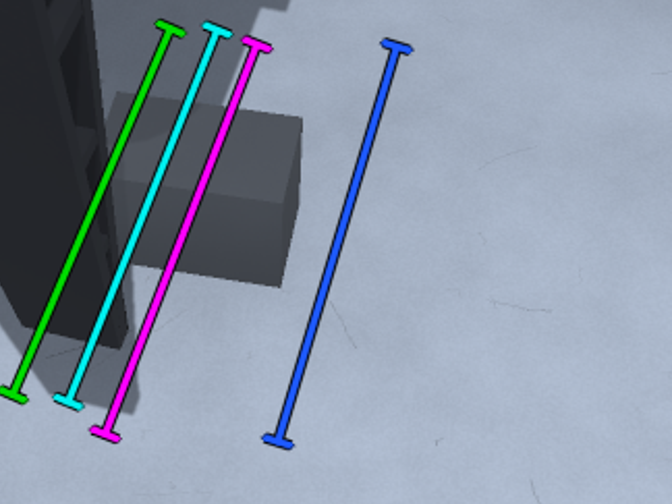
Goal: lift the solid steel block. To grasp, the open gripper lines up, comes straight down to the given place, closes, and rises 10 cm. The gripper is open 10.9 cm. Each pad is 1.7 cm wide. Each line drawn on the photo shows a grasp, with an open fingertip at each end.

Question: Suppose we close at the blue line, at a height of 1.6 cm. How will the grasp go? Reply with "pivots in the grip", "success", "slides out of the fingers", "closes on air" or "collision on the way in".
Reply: closes on air
